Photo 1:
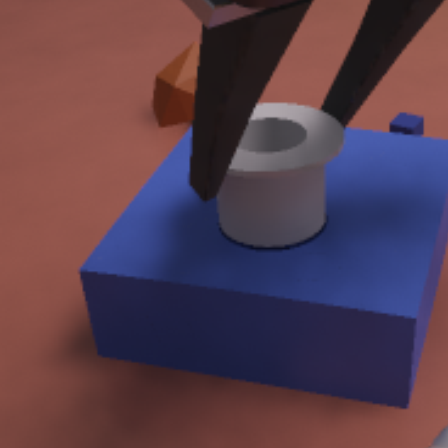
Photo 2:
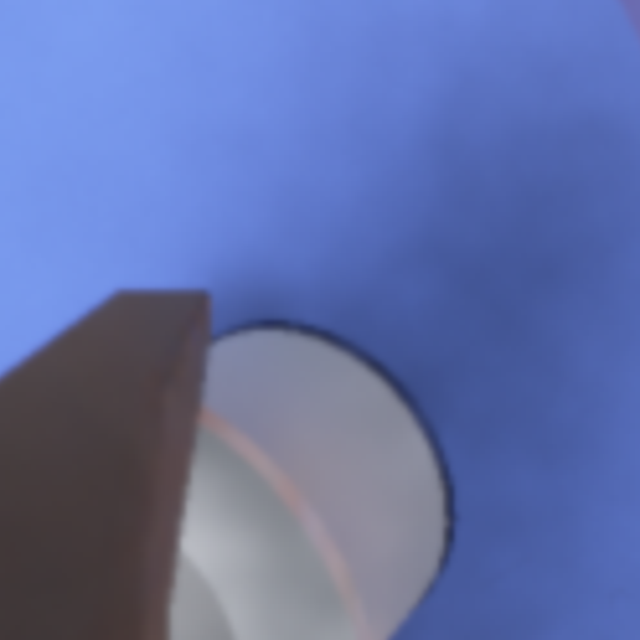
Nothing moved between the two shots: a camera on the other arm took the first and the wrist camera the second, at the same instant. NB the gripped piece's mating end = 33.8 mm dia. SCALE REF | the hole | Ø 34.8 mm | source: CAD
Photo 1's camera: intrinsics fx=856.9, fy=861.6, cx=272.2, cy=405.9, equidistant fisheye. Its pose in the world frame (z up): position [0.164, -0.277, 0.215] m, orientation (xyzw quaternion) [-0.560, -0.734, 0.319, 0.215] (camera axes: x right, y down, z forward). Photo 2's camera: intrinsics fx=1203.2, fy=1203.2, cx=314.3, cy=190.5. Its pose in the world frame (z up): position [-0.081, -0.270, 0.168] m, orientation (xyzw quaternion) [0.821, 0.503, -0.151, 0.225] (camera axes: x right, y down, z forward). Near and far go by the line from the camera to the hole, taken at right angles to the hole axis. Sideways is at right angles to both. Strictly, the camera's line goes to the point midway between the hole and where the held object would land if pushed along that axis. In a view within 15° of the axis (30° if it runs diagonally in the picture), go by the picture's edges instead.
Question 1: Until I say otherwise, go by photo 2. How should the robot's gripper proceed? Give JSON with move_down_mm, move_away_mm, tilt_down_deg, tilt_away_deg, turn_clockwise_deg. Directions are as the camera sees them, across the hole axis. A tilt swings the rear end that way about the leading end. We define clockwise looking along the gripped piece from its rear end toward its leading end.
{"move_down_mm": -0.1, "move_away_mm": -0.1, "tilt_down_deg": 0, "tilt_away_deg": 0, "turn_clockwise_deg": 0}
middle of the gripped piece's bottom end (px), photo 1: (272, 216)
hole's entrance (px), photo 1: (272, 220)
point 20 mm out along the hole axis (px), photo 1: (270, 165)
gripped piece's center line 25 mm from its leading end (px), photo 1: (268, 147)
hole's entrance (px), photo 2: (300, 478)
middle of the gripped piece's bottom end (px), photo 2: (294, 485)
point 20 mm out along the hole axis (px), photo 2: (193, 571)
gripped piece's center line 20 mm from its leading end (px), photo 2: (185, 580)
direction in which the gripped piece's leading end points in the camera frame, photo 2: [0.47, -0.22, 0.85]
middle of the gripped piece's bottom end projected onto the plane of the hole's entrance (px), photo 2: (300, 479)
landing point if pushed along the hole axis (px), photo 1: (272, 220)
